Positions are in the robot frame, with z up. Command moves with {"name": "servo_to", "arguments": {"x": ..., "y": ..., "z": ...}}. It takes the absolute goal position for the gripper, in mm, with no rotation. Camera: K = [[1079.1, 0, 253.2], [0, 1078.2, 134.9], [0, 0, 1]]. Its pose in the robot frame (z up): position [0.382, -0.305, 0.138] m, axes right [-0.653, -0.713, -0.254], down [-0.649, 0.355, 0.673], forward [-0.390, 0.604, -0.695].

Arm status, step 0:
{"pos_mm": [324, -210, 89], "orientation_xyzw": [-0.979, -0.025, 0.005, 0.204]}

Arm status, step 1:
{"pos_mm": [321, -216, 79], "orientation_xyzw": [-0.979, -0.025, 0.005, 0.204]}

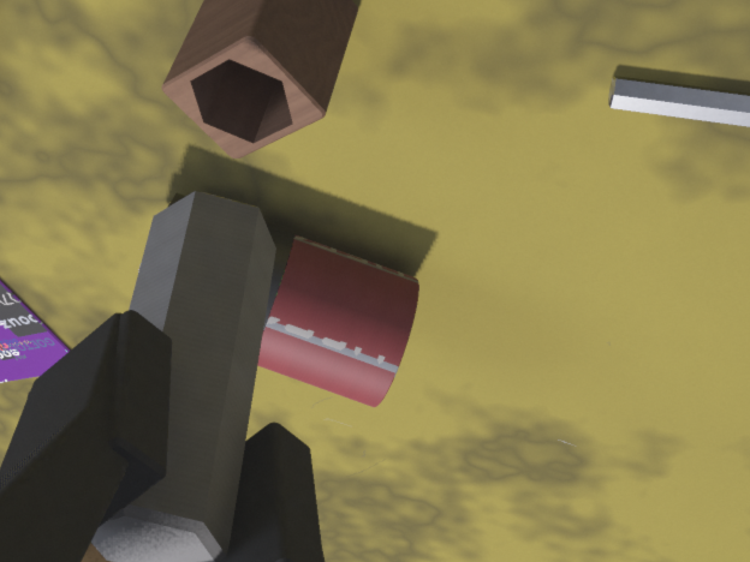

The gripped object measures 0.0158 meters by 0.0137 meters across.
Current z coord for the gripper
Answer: 79 mm

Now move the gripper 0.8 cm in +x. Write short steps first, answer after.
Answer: Now at [321, -216, 79]
Move by [8, 0, 0]
x: 321 + 8 = 329
y: -216 + 0 = -216
z: 79 + 0 = 79
=> {"name": "servo_to", "arguments": {"x": 329, "y": -216, "z": 79}}

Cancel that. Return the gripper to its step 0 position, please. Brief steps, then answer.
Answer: Now at [321, -216, 79]
Move by [3, 6, 10]
x: 321 + 3 = 324
y: -216 + 6 = -210
z: 79 + 10 = 89
=> {"name": "servo_to", "arguments": {"x": 324, "y": -210, "z": 89}}
